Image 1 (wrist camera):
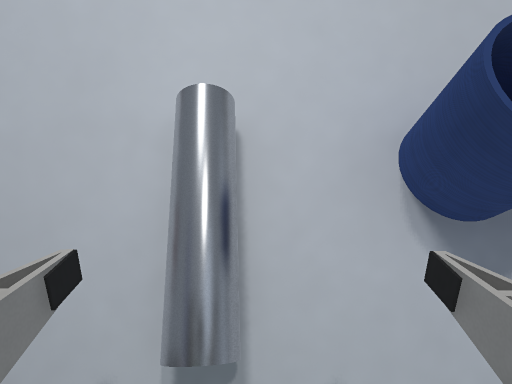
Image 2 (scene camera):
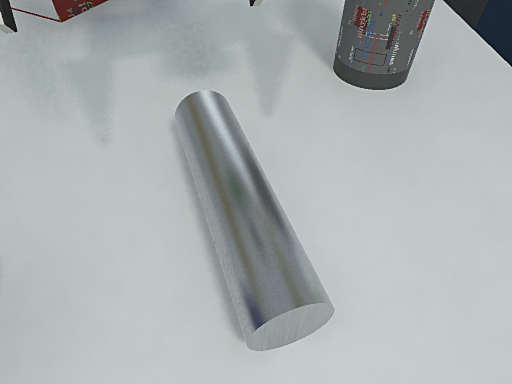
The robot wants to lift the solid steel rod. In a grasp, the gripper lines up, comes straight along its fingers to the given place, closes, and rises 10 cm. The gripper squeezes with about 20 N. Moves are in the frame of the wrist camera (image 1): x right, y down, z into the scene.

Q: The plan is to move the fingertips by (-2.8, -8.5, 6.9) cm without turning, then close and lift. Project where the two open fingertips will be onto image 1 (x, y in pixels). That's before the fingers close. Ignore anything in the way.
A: (99, 68) and (300, 70)

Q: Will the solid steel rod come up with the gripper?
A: No
